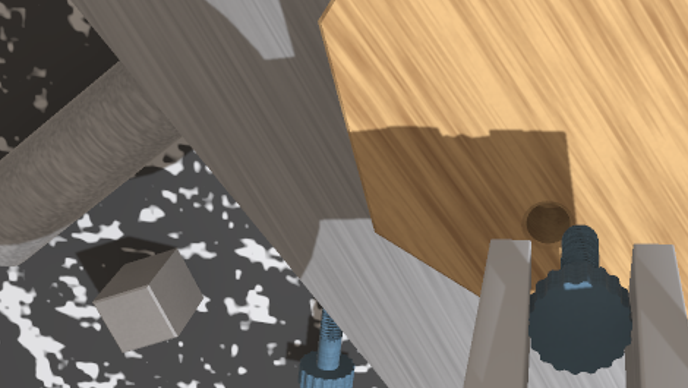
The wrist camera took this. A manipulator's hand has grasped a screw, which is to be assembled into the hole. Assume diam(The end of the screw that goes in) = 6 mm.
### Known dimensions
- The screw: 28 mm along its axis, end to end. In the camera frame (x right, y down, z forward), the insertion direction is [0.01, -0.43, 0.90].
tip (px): (580, 240)
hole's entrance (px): (548, 225)
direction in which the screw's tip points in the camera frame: [0.02, -0.43, 0.90]
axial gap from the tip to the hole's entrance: 8 mm
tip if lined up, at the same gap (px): (547, 245)
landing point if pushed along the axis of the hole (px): (579, 220)
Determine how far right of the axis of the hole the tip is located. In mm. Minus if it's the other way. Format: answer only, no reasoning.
5
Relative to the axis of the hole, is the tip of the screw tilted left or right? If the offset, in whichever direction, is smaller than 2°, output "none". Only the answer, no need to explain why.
none
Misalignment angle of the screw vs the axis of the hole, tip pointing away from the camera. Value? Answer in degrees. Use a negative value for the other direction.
0
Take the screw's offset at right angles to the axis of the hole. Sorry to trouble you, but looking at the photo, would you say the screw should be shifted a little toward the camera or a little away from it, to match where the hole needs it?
away
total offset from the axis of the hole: 5 mm
